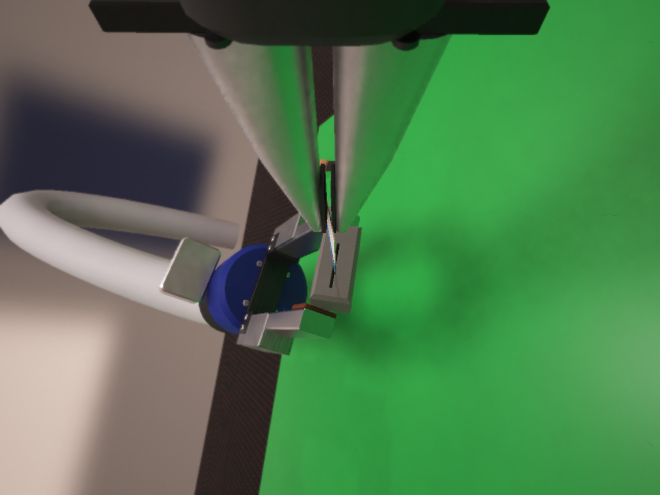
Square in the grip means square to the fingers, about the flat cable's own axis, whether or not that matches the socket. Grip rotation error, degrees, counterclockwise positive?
+11°

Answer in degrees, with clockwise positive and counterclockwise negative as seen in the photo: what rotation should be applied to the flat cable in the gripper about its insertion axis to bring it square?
+11°

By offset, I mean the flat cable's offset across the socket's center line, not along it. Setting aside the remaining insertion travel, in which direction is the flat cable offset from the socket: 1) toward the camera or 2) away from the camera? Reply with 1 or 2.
2

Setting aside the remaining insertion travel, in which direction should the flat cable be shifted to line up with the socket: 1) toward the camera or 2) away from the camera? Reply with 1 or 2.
1

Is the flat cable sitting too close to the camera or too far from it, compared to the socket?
Too far

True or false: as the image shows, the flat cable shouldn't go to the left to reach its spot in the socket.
True

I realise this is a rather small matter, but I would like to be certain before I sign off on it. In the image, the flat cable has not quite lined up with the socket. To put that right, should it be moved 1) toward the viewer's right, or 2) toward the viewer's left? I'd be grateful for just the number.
1

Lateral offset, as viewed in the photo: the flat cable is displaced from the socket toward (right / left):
Left

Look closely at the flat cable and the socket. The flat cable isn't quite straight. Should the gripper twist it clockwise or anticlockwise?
clockwise
